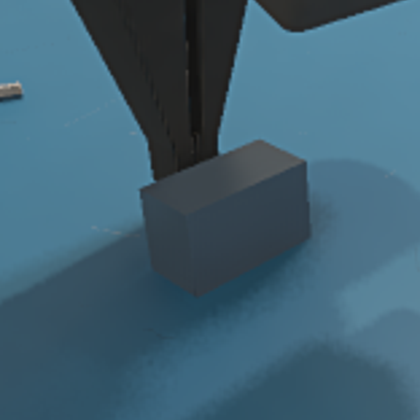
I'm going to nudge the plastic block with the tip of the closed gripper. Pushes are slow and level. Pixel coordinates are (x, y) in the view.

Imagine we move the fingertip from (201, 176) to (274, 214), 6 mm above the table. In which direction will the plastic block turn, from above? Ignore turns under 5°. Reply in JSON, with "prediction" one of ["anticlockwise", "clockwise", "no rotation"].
{"prediction": "clockwise"}
